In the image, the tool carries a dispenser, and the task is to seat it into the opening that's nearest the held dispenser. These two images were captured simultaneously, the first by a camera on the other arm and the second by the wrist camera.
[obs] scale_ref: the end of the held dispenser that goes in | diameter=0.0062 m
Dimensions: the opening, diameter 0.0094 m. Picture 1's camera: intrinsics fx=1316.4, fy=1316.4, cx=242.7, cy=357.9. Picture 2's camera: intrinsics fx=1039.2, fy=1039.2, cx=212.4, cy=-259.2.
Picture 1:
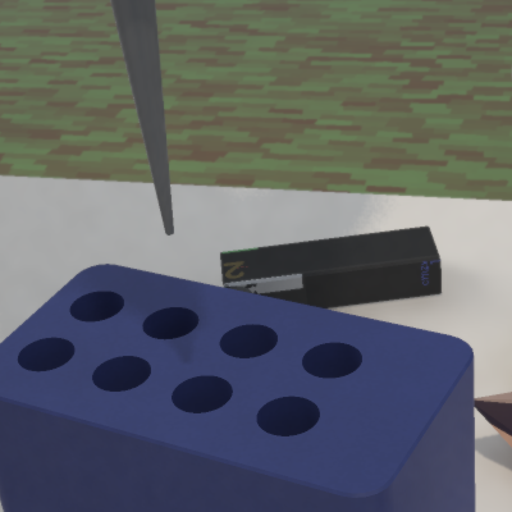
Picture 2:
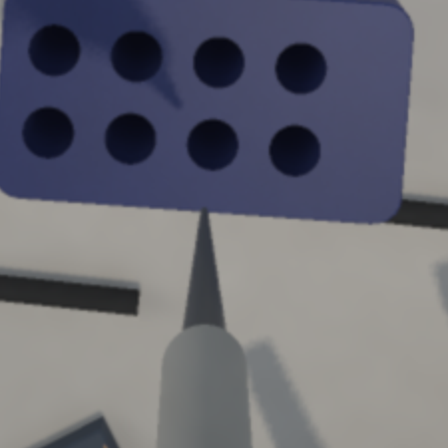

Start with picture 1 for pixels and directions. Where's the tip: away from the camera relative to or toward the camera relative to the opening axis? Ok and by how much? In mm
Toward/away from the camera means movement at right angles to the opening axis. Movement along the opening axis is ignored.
Away, 1.3 mm

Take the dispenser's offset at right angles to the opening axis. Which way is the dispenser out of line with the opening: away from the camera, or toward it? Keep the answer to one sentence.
It is out of line away from the camera.

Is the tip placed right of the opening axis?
No

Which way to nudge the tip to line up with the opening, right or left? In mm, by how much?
Right, 0.9 mm
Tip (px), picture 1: [169, 232]
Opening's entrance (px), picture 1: [202, 394]
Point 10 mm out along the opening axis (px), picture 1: [193, 340]
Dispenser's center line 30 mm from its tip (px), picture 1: [137, 29]
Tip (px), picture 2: [204, 211]
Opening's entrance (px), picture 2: [212, 144]
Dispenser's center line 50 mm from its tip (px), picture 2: [204, 426]
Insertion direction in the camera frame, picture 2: [0.00, 0.00, 1.00]
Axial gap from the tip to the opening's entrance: 27.8 mm
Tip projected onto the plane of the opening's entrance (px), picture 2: [204, 141]
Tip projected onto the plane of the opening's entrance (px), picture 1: [195, 390]
